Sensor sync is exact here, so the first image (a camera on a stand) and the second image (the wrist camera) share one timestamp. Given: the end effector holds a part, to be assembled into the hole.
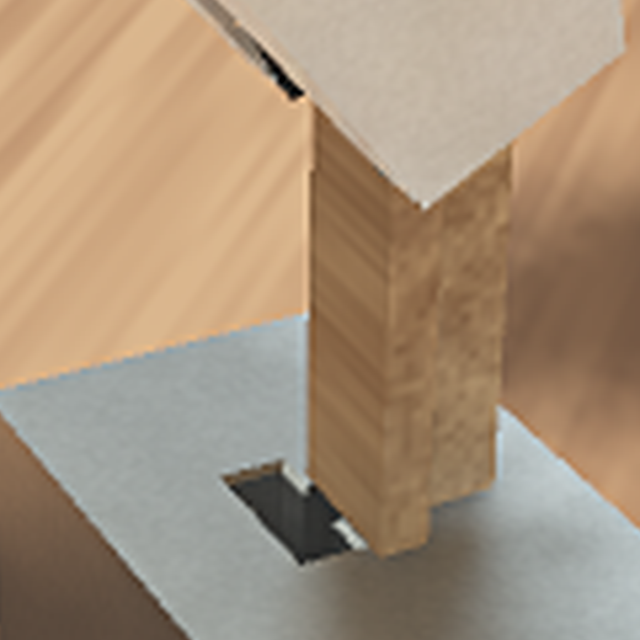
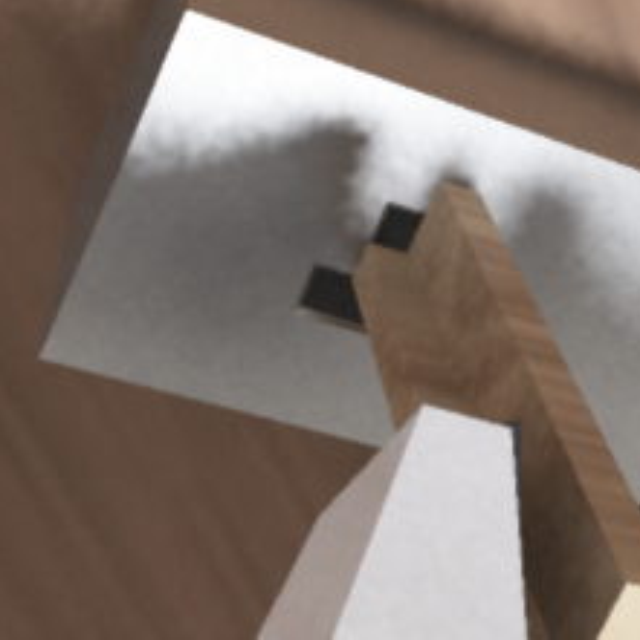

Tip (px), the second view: (434, 241)
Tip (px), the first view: (412, 493)
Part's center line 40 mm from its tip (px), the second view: (575, 581)
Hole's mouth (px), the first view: (339, 497)
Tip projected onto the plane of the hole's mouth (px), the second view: (433, 238)
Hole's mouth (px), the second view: (386, 271)
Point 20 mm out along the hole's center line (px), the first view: (341, 231)
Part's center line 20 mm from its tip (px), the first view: (422, 236)
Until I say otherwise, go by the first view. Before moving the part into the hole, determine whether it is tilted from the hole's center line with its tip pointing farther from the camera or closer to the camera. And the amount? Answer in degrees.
Farther, 3.1°
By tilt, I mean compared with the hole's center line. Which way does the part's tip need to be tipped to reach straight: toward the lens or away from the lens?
Toward the lens, by 3.1°.
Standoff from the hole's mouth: 0.5 mm
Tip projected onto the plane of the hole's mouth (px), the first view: (412, 500)
